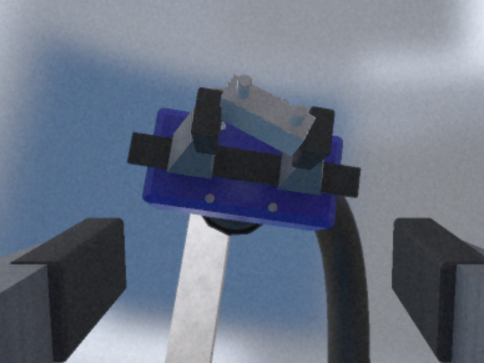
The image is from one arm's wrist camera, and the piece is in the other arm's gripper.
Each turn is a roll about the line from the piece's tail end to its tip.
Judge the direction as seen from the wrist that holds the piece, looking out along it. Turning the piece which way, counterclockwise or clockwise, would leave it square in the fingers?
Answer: Clockwise
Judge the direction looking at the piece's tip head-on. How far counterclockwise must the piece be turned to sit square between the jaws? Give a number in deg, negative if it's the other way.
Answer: 19
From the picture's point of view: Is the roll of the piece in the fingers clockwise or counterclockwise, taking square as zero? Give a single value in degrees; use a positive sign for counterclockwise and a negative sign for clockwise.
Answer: -19
